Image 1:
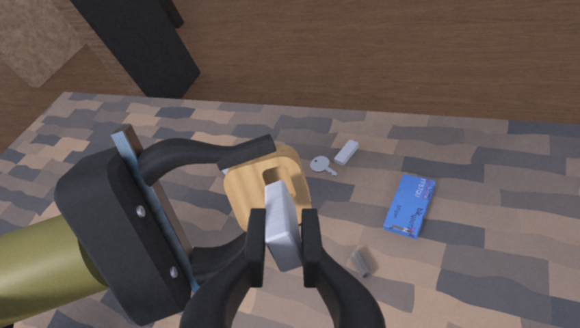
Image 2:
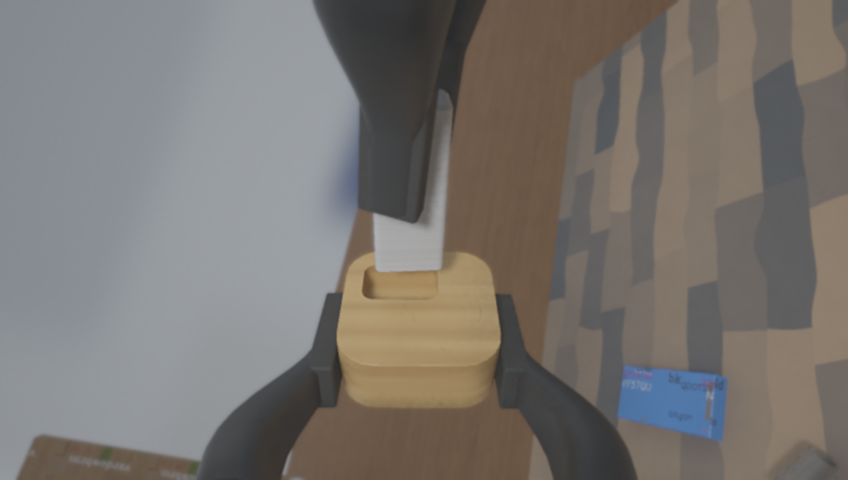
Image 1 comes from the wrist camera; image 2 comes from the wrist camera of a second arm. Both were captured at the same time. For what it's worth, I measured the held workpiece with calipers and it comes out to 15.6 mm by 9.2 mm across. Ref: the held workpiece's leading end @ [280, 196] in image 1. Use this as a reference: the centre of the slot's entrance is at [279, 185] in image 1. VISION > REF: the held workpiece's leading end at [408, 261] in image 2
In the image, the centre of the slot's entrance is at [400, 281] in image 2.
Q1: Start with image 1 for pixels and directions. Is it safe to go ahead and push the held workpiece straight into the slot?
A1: Not yet. Tilt the held workpiece's back end 3° to the left, pivoting on its tip. Roll it 5° clockwise, as seen from its back end. Shift the held workpiece 2 mm nearer to the camera. Then slide it straight in.
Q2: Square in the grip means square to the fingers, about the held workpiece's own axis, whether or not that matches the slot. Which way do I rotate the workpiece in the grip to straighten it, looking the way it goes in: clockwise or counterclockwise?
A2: clockwise
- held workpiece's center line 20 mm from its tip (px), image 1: [282, 221]
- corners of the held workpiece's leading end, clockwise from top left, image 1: [266, 186], [282, 180], [293, 205], [278, 211]
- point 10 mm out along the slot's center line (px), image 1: [279, 195]
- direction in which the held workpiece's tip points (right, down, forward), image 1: [-0.07, -0.40, 0.91]
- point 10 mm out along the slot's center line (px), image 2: [399, 251]
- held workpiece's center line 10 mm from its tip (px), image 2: [408, 227]
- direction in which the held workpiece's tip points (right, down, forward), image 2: [-0.03, 0.79, 0.61]
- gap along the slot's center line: 7 mm
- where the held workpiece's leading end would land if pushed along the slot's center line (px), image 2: [408, 282]
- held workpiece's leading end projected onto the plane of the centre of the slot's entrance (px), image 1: [280, 188]
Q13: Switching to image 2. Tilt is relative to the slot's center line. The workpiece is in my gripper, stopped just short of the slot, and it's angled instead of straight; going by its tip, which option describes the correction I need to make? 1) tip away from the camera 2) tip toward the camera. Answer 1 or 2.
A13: 1
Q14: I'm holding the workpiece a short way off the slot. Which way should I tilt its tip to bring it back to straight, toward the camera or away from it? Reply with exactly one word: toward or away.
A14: away
